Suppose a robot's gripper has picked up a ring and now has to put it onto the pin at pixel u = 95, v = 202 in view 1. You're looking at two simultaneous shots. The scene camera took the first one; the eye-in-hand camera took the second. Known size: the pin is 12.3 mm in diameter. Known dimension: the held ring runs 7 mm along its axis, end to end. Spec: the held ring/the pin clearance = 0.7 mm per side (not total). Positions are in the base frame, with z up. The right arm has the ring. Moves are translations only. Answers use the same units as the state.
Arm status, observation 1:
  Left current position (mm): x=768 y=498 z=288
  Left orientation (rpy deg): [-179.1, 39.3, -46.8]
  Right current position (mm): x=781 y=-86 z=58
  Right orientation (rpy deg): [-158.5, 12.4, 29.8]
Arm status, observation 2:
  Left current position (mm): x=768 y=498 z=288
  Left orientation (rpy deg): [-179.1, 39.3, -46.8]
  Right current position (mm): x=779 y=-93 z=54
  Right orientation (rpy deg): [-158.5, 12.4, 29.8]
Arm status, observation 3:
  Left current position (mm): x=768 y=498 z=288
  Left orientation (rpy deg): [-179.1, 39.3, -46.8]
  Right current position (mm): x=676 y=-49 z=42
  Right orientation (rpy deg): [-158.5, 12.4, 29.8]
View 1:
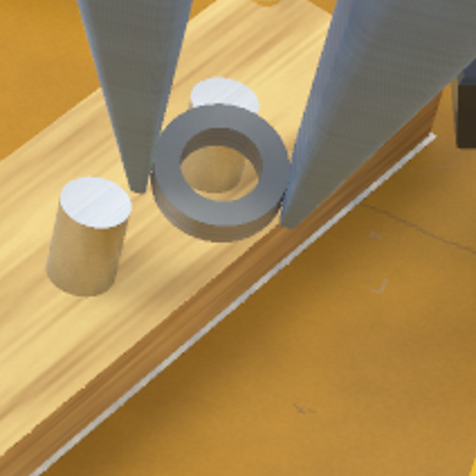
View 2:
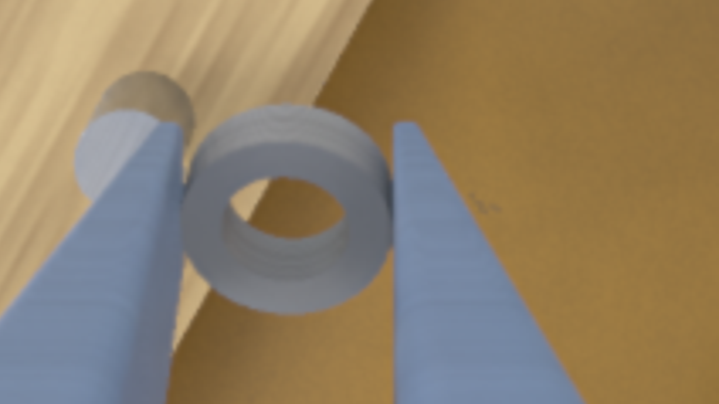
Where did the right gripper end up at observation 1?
x=781 y=-86 z=58
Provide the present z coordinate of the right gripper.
42 mm
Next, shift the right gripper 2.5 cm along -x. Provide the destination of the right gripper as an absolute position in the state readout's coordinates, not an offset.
x=651 y=-49 z=42
